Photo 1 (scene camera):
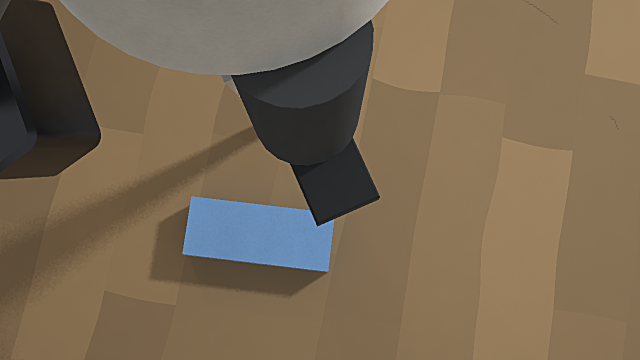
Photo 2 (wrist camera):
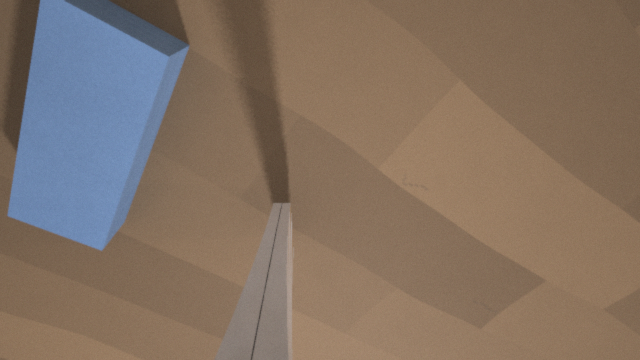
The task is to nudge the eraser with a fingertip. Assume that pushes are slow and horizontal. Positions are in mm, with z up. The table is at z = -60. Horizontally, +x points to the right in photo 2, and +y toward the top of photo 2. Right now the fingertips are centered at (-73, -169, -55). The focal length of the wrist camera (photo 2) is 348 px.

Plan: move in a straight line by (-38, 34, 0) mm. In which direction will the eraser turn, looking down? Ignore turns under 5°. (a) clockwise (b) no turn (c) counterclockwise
c
